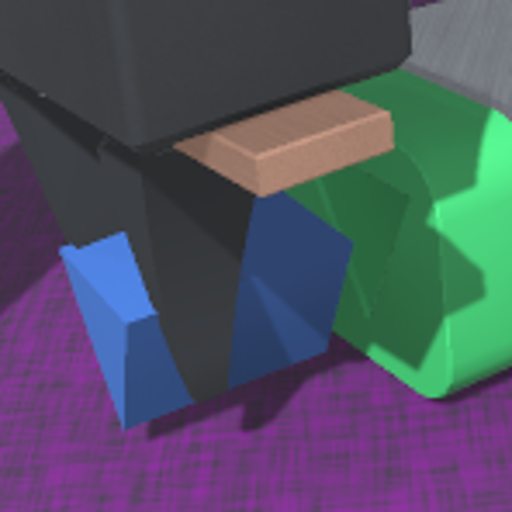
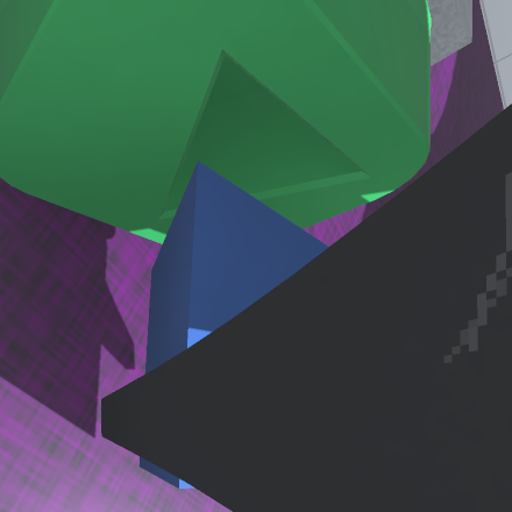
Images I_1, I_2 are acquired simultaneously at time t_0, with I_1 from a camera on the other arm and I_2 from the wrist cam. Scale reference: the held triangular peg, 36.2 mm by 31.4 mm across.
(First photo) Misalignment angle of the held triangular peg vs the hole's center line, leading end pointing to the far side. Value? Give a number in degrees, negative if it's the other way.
-3
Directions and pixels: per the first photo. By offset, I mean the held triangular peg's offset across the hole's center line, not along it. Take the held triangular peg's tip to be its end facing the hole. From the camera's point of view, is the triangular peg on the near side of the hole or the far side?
The far side.
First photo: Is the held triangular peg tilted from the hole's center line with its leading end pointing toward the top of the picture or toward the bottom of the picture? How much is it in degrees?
1° down
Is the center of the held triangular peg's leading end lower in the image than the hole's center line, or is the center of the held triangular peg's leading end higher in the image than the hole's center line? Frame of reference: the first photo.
lower
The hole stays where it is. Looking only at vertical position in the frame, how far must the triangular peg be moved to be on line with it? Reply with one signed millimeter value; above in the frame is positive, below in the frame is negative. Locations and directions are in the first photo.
+4 mm
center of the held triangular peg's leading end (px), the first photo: [313, 258]
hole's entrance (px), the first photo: [356, 218]
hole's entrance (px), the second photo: [247, 165]
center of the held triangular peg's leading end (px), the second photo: [225, 235]
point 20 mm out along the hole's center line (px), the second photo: [245, 280]
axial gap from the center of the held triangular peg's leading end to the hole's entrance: 10 mm
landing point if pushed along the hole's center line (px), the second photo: [226, 179]
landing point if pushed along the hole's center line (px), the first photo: [359, 240]
